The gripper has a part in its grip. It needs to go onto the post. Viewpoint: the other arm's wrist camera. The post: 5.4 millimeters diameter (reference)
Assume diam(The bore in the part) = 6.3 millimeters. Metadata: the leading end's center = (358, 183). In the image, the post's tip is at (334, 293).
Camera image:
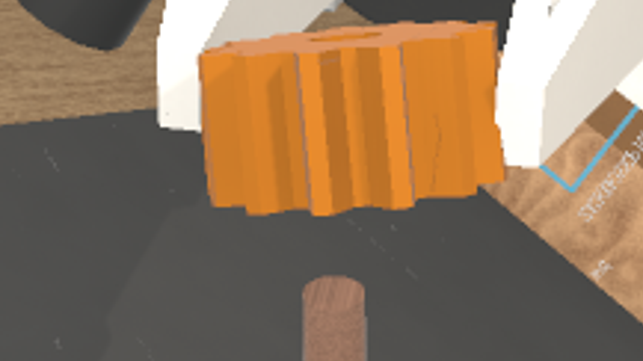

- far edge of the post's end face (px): (334, 276)
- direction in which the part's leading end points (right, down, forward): [0.09, 0.99, 0.09]
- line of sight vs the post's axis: 57°

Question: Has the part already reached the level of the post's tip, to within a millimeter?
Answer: no
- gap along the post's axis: 11.3 mm
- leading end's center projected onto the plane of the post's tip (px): (358, 298)

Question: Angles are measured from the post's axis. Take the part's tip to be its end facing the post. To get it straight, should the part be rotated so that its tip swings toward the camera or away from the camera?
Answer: Away from the camera

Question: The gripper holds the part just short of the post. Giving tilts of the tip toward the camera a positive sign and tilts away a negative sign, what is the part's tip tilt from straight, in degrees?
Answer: +19°
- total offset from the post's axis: 2.3 mm
